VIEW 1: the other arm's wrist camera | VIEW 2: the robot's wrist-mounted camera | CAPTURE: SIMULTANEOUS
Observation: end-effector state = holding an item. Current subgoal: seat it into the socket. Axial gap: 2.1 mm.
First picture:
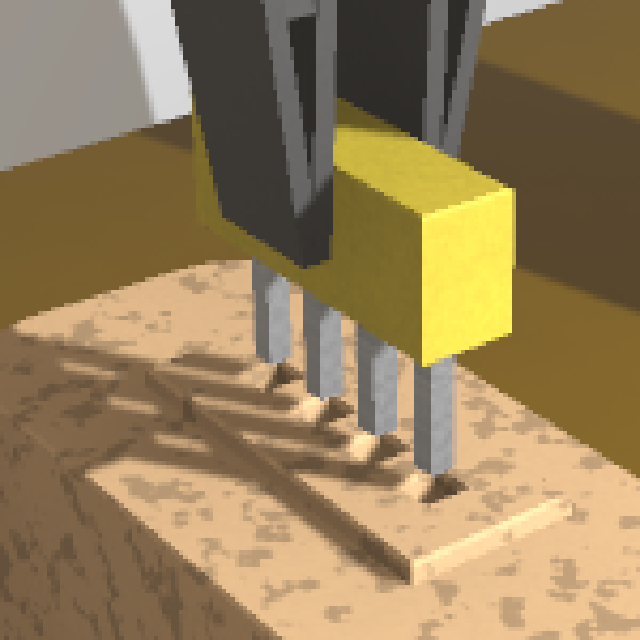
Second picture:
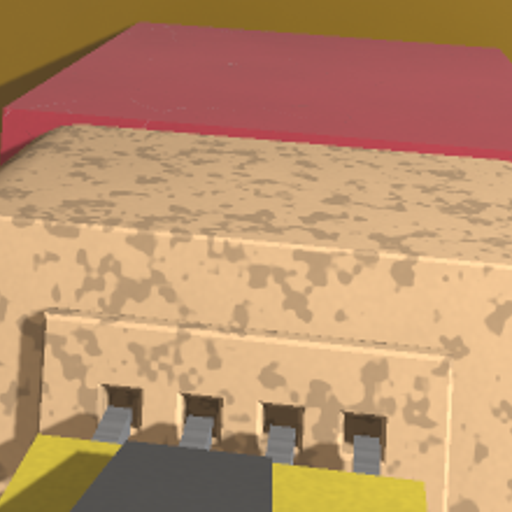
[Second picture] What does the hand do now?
It's lined up and straight, so guide it straight in.
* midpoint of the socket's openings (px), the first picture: x=348, y=427
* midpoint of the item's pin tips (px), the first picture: x=350, y=409
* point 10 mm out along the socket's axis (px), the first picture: x=346, y=327
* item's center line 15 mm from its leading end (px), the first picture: x=347, y=256
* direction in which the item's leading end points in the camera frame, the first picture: [-0.04, 0.90, 0.44]
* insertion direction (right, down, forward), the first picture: [-0.04, 0.90, 0.44]
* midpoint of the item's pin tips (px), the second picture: x=240, y=434
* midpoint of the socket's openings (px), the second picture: x=239, y=423
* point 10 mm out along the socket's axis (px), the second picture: x=227, y=477
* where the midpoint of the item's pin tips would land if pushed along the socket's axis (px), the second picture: x=243, y=424
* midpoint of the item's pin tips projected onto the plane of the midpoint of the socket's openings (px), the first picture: x=351, y=429
